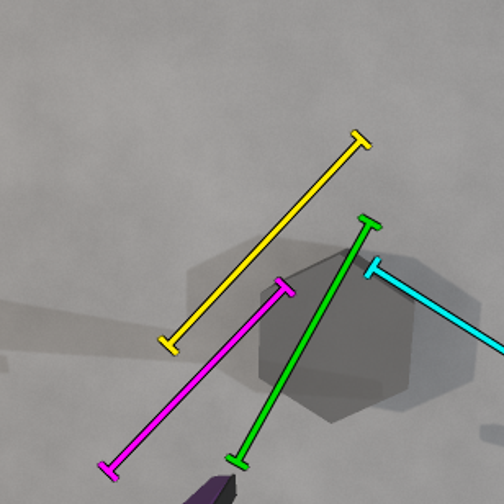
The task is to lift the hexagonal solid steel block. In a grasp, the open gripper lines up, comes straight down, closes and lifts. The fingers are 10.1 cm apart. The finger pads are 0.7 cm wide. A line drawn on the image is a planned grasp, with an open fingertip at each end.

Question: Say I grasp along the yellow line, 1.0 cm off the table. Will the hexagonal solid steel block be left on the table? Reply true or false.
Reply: true
